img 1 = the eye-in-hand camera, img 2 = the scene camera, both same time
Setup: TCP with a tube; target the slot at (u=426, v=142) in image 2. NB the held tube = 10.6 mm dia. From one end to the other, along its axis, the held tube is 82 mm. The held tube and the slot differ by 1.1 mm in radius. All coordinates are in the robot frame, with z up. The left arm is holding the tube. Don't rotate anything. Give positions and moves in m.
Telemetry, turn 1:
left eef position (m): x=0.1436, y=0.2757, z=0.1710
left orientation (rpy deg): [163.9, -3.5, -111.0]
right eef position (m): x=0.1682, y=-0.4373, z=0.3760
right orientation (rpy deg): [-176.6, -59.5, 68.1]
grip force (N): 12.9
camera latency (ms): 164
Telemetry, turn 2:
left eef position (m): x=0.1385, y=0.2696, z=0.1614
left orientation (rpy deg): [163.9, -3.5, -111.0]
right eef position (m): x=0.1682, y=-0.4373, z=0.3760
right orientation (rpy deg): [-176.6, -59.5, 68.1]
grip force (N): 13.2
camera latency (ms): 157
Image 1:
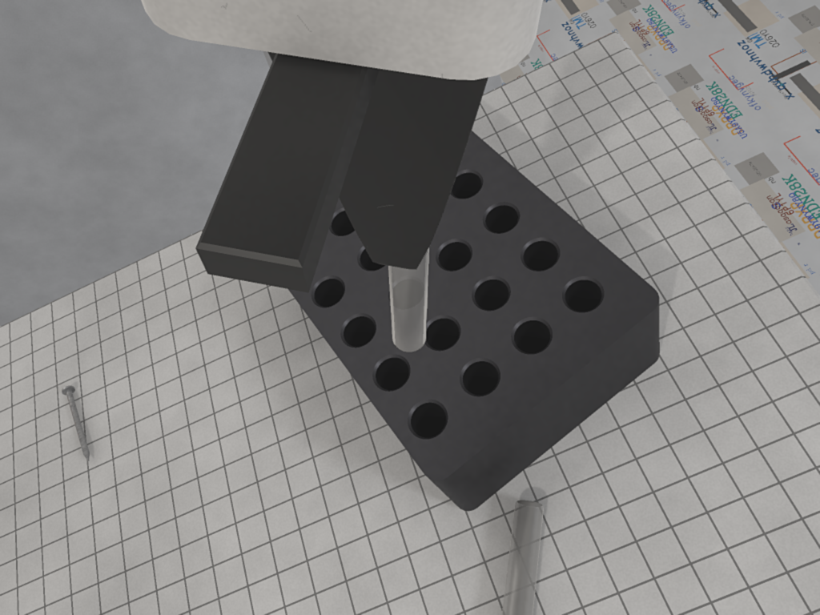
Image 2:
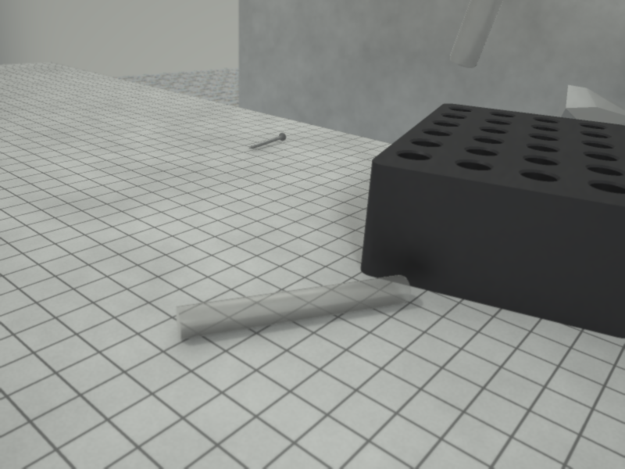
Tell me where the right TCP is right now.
x=0.1682, y=-0.4373, z=0.3760
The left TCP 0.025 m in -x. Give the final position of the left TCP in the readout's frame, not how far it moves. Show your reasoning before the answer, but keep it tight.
Now at x=0.1385, y=0.2696, z=0.1614
Move by x=-0.0250, y=0.0000, z=0.0000
x: 0.1385 - 0.0250 = 0.1135
y: 0.2696 + 0.0000 = 0.2696
z: 0.1614 + 0.0000 = 0.1614
=> x=0.1135, y=0.2696, z=0.1614
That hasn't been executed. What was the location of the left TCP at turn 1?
x=0.1436, y=0.2757, z=0.1710
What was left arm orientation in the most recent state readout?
[163.9, -3.5, -111.0]
